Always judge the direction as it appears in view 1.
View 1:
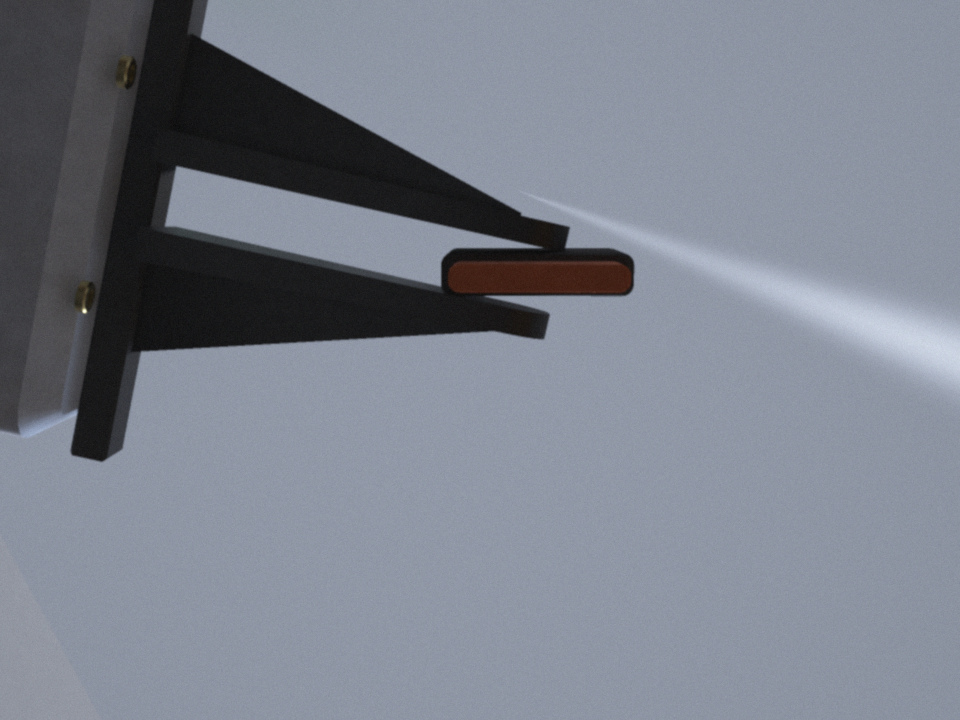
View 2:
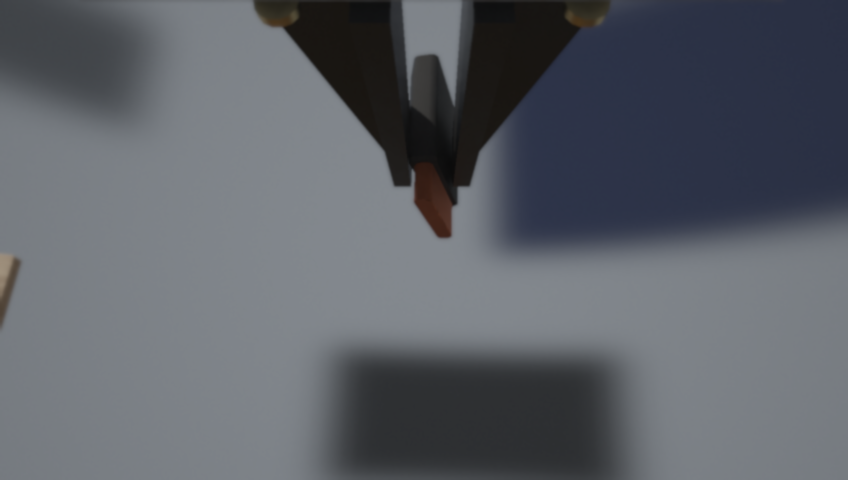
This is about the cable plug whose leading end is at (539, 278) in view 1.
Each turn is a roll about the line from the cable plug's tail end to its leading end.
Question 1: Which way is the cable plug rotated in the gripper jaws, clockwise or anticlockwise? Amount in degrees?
Anticlockwise, 12 degrees

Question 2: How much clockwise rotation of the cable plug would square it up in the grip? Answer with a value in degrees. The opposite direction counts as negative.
12
